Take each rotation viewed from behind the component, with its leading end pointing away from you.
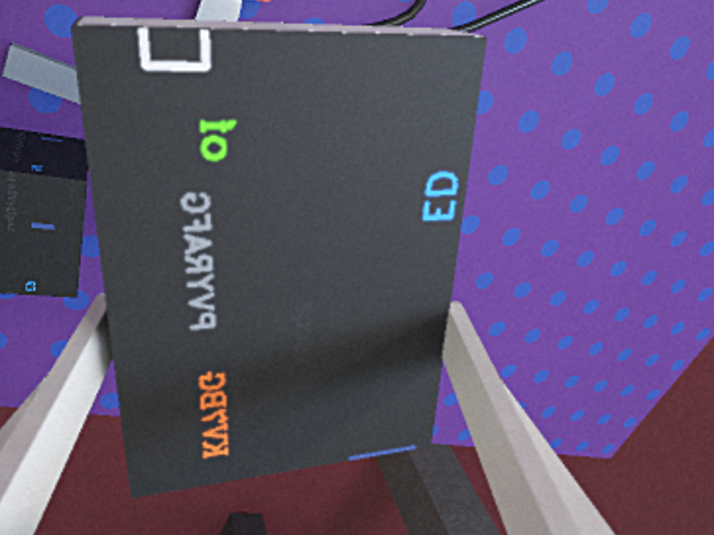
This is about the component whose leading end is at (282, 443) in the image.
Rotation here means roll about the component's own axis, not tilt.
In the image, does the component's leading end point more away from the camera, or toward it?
Away
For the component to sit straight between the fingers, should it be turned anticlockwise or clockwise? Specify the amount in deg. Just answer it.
13.1° clockwise
